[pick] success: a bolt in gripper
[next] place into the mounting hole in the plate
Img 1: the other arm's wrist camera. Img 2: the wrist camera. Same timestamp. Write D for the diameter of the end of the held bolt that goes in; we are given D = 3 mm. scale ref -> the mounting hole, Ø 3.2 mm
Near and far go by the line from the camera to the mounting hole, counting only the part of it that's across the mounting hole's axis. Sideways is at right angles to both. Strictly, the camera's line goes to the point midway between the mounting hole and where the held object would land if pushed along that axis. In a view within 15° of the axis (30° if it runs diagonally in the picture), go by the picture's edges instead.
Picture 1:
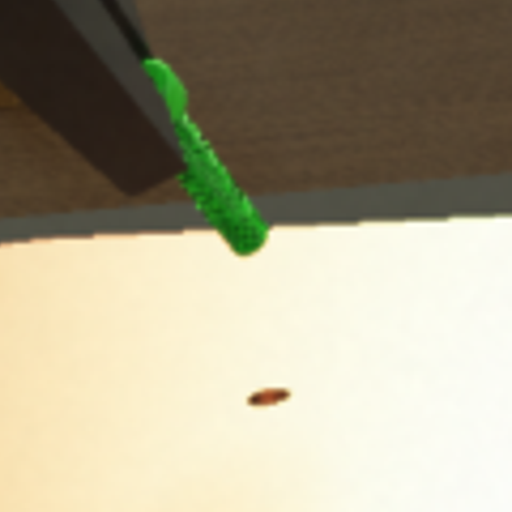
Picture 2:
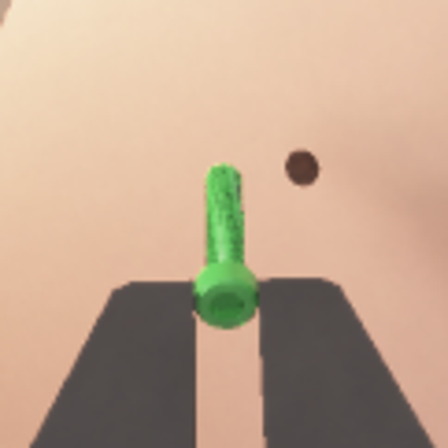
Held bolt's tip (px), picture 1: (250, 240)
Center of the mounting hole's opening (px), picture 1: (268, 397)
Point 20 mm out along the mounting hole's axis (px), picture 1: (214, 119)
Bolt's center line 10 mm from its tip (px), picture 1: (186, 153)
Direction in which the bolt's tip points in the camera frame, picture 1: [0.41, 0.53, 0.74]
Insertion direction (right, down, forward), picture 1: [0.18, 0.91, 0.38]
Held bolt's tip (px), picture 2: (223, 178)
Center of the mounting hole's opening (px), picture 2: (302, 168)
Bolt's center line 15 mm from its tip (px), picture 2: (226, 287)
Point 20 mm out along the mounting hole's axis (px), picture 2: (191, 218)
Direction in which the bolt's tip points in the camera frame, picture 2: [-0.02, -0.51, 0.86]
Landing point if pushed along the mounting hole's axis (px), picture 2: (279, 154)
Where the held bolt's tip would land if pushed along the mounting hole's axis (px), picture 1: (278, 382)
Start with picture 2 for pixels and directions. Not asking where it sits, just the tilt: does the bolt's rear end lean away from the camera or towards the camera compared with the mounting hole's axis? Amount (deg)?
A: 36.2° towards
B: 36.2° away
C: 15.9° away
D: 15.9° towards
D
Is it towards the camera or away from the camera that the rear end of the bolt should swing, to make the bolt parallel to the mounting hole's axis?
Away
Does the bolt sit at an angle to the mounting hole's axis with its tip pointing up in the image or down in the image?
Up
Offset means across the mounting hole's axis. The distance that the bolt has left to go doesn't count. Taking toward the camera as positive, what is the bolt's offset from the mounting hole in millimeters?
-1.5 mm
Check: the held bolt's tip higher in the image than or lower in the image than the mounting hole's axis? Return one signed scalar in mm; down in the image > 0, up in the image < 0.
-1.8
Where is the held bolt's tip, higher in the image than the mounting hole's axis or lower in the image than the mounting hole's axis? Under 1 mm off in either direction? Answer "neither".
Higher
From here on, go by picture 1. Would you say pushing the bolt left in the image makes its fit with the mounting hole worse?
No
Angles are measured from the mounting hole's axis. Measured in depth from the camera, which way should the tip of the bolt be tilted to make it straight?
Toward the camera
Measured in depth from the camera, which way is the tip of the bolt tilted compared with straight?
Away from the camera
